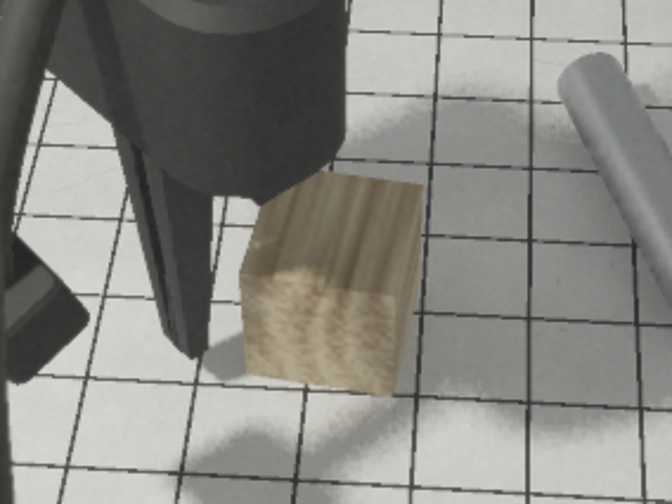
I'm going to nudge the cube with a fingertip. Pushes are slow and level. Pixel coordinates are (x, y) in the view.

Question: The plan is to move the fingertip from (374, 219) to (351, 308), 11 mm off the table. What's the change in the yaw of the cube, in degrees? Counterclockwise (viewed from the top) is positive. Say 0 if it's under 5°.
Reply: -30
